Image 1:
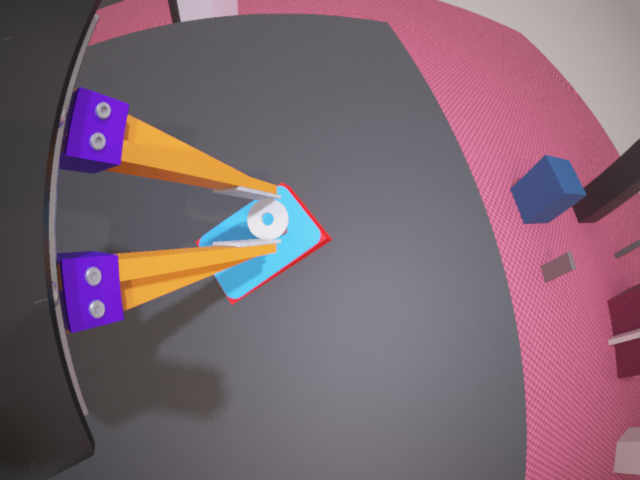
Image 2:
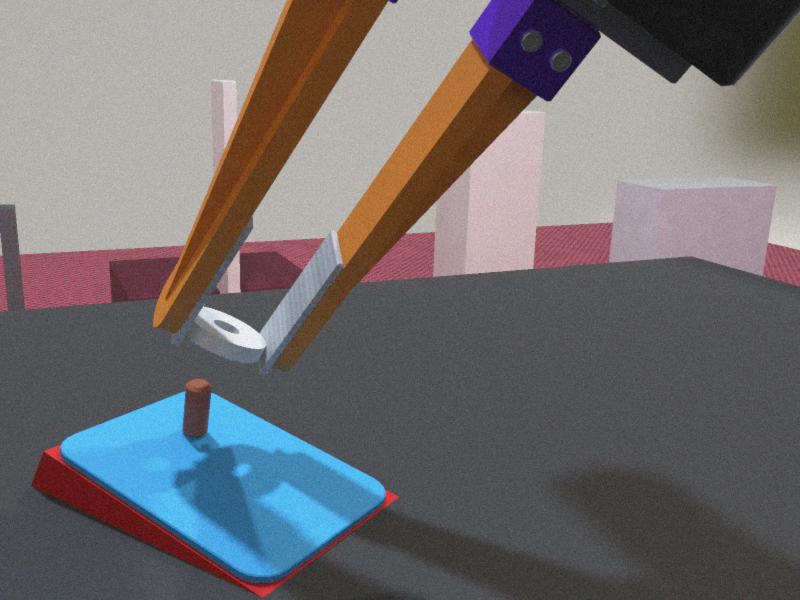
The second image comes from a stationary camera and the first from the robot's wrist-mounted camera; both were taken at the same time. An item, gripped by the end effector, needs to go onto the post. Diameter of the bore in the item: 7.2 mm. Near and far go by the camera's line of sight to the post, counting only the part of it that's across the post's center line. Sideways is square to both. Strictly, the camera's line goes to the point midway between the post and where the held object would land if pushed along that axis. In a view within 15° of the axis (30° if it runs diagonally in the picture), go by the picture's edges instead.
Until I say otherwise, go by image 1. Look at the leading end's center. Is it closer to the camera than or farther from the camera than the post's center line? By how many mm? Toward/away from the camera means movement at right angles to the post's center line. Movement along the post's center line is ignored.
closer, 1.7 mm

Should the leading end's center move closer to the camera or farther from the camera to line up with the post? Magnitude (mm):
farther, 1.7 mm

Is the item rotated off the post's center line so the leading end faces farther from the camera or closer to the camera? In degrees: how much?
farther, 19°

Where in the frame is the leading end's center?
(268, 219)

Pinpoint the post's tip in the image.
(279, 222)

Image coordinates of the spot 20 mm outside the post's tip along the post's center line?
(273, 208)

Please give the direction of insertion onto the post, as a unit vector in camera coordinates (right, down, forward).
[0.03, 0.35, 0.94]

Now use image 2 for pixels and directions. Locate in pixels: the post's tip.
(199, 383)

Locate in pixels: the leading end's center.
(219, 341)

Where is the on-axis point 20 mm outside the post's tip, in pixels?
(205, 313)

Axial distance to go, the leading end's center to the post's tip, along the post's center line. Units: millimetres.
13.7 mm

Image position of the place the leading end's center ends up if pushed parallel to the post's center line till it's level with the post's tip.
(214, 389)

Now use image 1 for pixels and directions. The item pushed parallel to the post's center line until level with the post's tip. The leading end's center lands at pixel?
(273, 228)

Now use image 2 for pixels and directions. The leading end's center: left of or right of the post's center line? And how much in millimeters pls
right, 4.1 mm

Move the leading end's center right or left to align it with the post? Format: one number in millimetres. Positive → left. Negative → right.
4.1
